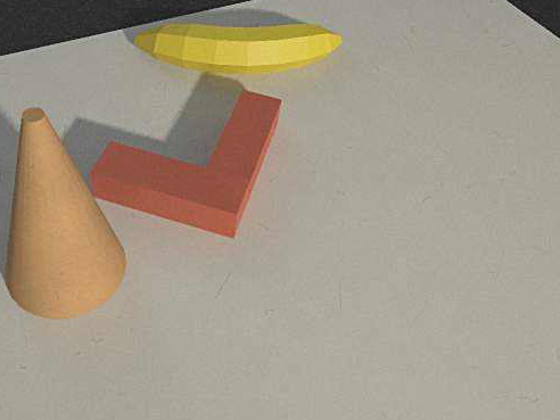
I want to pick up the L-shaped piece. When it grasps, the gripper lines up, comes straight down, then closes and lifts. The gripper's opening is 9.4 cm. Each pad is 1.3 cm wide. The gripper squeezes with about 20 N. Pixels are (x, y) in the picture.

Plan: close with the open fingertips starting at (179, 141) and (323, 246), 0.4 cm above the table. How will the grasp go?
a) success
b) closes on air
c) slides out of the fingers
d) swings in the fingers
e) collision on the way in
a
